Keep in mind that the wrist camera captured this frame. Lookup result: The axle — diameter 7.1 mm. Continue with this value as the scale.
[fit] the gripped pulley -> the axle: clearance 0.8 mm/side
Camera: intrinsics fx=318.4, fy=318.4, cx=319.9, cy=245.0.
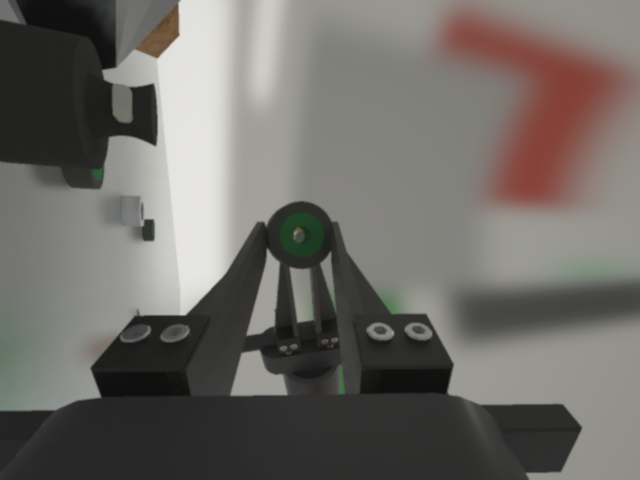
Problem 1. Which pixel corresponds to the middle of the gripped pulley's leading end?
[296, 235]

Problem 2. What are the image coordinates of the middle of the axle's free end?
[301, 237]

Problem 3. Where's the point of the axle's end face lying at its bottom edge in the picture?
[301, 244]

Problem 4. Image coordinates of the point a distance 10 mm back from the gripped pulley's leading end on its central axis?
[300, 235]

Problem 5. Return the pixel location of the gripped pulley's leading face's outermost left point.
[264, 235]

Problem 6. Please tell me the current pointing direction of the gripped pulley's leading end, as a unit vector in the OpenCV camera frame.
[-0.29, -0.02, 0.96]

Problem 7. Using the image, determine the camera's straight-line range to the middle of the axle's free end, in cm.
17.3 cm

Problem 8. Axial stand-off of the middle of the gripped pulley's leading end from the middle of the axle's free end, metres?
Hard to tell from nearly end-on: about 0.0000 to 0.0060 m. A look from the side would settle it.

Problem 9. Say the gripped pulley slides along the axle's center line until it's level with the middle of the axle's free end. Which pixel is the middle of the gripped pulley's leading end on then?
[296, 235]

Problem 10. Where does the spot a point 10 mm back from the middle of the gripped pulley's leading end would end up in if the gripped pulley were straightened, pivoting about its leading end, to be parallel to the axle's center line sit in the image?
[297, 235]

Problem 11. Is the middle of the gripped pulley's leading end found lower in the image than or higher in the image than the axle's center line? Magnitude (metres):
Higher, 0.0011 m

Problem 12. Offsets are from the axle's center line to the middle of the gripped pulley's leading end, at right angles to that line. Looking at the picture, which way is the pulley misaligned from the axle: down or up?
Up

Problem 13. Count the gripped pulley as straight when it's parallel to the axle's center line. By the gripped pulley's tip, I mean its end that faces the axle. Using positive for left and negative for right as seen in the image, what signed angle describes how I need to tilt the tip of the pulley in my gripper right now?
-8°

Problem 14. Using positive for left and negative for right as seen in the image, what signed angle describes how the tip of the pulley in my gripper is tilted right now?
8°
